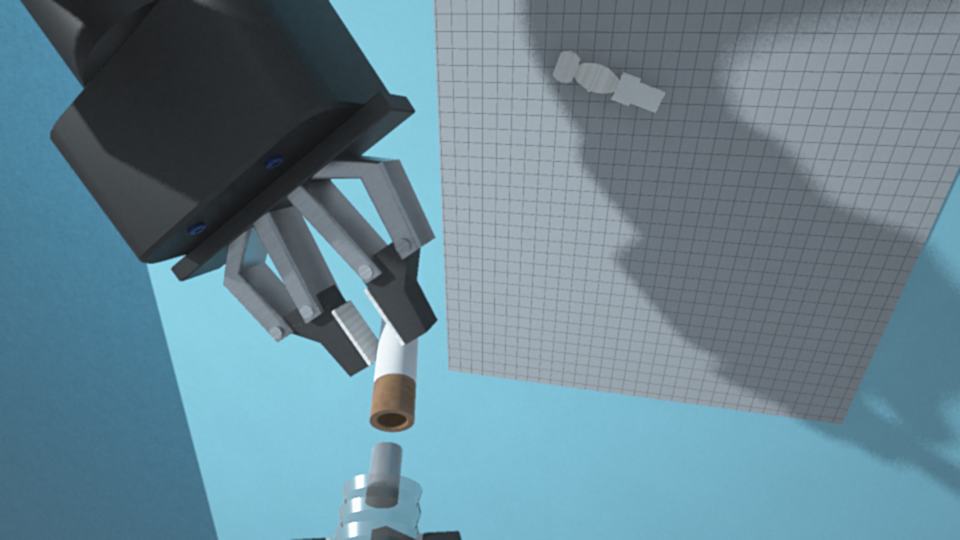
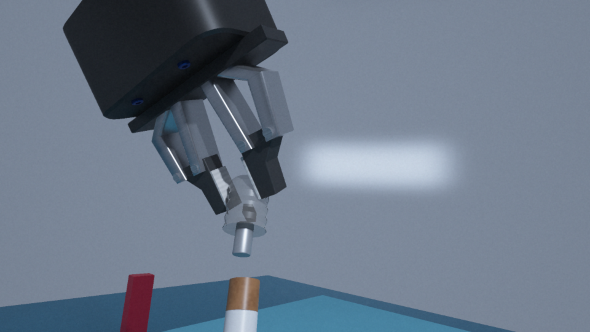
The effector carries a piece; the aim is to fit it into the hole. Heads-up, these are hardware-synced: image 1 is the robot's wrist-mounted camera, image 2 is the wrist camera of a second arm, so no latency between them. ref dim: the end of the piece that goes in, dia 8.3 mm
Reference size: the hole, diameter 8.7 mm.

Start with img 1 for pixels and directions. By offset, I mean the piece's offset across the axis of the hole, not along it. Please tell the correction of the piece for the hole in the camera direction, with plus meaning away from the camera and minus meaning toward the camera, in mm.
+3.6 mm
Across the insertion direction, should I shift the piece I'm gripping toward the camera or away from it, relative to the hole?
I should shift it away from the camera.
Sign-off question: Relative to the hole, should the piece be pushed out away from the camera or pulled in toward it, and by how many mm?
Out away from the camera, 3.6 mm
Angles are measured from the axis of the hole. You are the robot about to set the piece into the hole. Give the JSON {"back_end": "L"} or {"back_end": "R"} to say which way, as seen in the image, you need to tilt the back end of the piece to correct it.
{"back_end": "R"}
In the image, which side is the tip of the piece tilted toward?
Right
